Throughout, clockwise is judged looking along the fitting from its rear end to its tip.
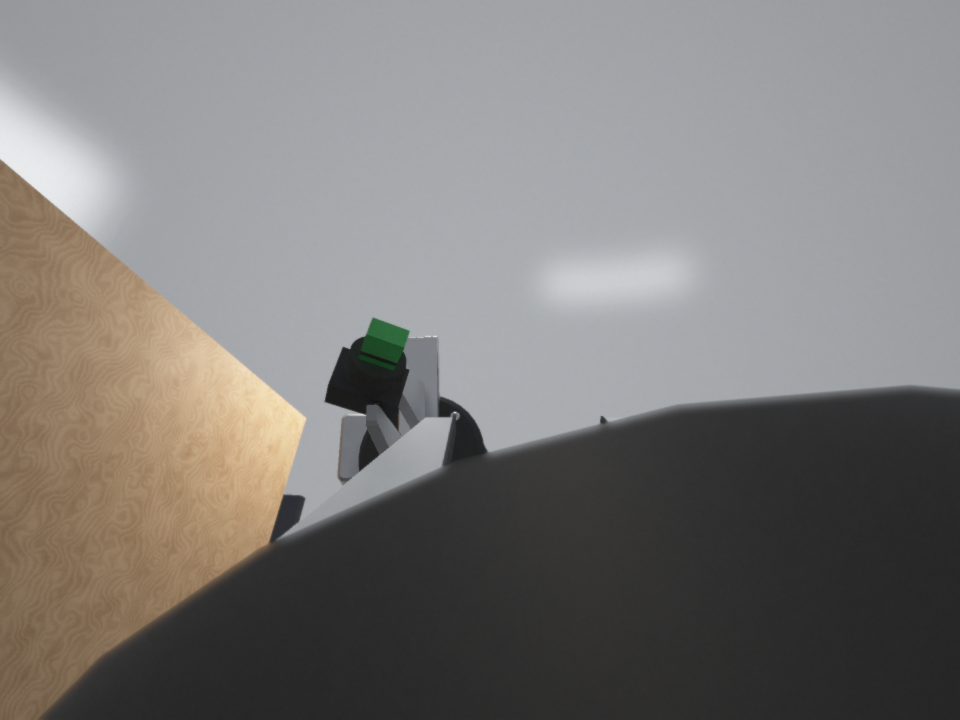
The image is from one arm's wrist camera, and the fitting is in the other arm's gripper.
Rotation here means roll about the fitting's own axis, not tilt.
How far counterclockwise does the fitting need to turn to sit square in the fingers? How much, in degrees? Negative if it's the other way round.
-15
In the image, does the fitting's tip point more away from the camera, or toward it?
Toward
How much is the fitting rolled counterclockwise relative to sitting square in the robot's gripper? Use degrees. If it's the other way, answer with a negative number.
15
